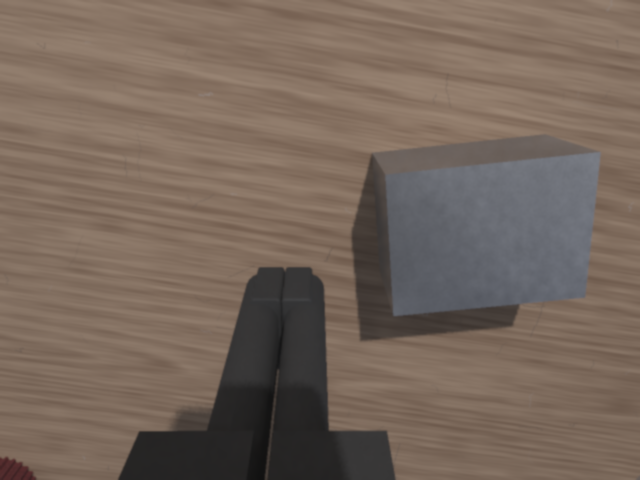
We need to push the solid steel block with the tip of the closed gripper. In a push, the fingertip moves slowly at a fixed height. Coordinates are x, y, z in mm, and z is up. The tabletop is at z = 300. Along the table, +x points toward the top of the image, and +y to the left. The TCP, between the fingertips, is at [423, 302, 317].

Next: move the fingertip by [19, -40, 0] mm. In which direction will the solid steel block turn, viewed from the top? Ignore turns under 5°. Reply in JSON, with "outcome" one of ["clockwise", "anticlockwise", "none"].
{"outcome": "none"}

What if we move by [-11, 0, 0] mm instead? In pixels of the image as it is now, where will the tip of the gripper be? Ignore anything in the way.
[286, 327]

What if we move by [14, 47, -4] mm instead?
[145, 256]

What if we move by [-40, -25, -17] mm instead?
[352, 367]

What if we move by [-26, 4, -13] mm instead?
[280, 344]
